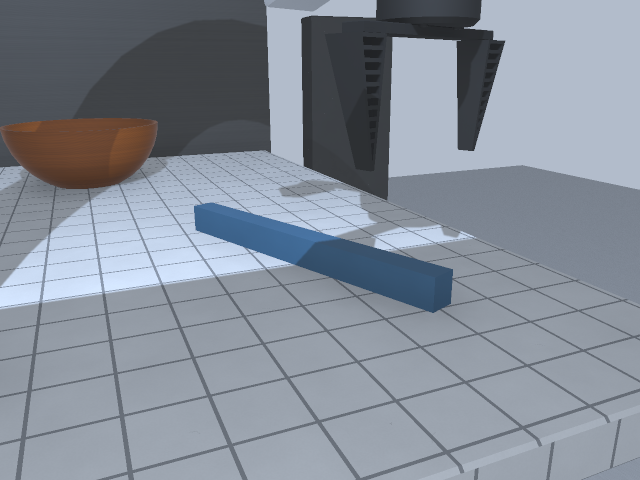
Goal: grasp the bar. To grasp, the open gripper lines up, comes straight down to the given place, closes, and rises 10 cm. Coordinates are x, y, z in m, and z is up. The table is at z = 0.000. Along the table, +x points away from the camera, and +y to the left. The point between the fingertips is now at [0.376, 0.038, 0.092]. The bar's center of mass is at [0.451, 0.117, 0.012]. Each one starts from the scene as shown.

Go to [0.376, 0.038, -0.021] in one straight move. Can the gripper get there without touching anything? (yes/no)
no

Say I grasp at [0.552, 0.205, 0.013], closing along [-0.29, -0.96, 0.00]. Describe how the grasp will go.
A finger catches its edge, and pushes it aside.

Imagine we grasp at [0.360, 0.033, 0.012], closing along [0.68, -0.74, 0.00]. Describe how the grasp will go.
It's held firmly, and lifts cleanly.

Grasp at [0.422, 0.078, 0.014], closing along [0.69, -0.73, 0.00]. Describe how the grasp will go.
It's held firmly, and lifts cleanly.

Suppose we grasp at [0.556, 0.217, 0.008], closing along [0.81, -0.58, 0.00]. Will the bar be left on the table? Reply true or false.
true

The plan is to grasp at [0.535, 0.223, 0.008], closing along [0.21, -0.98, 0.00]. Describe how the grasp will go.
It slips out as the fingers close.

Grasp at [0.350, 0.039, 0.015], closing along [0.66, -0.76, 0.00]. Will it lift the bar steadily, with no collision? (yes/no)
yes

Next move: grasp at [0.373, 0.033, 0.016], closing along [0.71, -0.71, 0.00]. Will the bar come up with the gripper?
Yes.

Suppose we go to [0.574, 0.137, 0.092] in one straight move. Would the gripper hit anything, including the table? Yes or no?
No

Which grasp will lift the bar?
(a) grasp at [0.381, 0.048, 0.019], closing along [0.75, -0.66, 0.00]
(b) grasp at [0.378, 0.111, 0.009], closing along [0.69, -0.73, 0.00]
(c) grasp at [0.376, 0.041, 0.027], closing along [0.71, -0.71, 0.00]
(a)

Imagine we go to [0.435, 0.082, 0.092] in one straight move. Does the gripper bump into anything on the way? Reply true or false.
false

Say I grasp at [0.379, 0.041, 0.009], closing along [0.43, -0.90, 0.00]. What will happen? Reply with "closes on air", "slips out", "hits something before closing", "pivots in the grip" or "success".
pivots in the grip

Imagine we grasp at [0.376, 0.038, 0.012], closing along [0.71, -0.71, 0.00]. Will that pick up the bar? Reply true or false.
true
